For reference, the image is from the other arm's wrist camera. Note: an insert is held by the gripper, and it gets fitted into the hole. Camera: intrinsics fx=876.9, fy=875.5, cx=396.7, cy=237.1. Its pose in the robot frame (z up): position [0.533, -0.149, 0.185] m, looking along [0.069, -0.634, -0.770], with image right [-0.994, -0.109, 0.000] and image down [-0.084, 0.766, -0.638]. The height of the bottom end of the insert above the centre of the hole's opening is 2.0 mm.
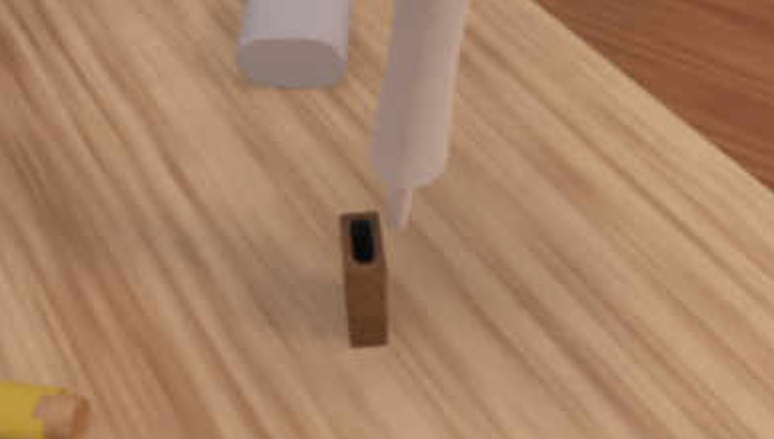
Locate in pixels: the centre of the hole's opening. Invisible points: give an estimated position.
(362, 241)
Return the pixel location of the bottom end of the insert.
(398, 211)
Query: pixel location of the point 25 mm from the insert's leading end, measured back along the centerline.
(409, 138)
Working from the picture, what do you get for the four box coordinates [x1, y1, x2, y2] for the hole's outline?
[348, 218, 376, 264]
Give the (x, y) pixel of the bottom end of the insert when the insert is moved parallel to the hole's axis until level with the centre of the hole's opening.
(398, 216)
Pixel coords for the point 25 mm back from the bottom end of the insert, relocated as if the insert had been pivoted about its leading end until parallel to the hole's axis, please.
(398, 131)
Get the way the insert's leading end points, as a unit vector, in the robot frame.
[0.10, -0.06, -0.99]
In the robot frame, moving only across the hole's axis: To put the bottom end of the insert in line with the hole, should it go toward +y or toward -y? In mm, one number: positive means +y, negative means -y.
8
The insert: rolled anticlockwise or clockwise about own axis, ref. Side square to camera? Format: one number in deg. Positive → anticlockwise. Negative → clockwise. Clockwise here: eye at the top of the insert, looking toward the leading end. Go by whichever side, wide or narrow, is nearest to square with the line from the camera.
-3.5
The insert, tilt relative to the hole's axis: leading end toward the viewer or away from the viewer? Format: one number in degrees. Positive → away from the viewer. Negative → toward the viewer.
4.3
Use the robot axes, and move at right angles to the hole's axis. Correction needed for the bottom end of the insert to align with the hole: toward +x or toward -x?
+x
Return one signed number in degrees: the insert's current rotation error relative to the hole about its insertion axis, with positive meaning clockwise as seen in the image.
17.6
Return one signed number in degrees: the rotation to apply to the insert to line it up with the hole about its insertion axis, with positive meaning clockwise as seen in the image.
-17.6
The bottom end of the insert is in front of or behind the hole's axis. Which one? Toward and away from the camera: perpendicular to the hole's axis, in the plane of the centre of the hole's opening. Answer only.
Behind
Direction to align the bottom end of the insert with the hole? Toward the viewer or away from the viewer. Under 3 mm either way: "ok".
Toward
